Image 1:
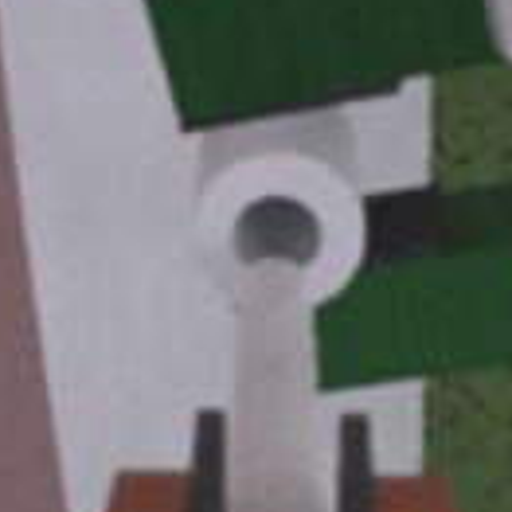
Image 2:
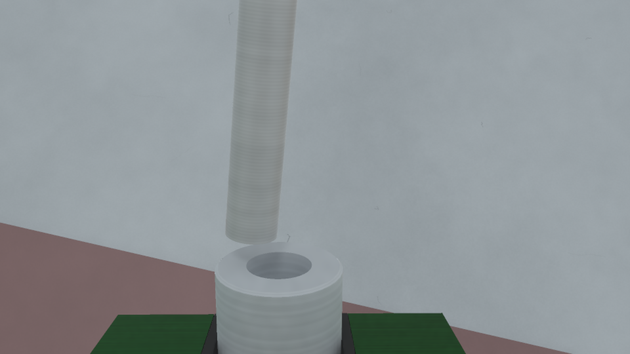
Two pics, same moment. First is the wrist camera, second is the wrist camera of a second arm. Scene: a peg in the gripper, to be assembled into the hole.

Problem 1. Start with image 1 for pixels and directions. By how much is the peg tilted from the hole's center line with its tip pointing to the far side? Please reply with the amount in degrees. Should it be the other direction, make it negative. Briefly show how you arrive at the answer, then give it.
If it were straight, the peg would be seen about 26° from end-on
It's seen about 21° from end-on
Its tail end leans 26 - 21 = 5° to the near side, so its tip points to the far side
So: 5
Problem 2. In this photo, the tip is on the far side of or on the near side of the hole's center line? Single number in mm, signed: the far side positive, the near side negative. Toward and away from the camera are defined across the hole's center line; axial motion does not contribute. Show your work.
Image 1: tip at (274, 291), hole at (276, 237)
Image 2: tip at (251, 233), hole at (279, 265)
Let g be the gap along the axis, d the offset away from image 1's camera, and s the offset to the right in image 1
s ≈ -0.2 mm
In image 1 it looks 4.6 mm out along the axis: 0.41 g + 0.91 d = 4.6
In image 2 it looks 3.8 mm out along the axis: 0.91 g + 0.11 d - 0.39 s = 3.8
Solving: g = 3.7 mm, d = 3.4 mm
So: 3.4
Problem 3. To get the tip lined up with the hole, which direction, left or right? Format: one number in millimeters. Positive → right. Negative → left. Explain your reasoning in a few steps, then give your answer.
Tip at (274, 291), hole at (276, 237)
Gap along the axis ≈ 3.6 mm
Pushed straight in, it lands at (274, 273)
Its miss has a component of 2.4 px left
Scale that way ≈ 11.45 px/mm
Offset = 2.4 / 11.45 = 0.2 mm
So: 0.2
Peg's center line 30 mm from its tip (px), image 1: (275, 448)
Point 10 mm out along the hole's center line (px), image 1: (276, 287)
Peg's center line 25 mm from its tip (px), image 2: (266, 21)
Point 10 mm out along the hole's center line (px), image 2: (278, 185)
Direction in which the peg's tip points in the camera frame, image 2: [-0.10, 0.94, 0.31]
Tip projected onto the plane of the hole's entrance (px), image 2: (251, 261)
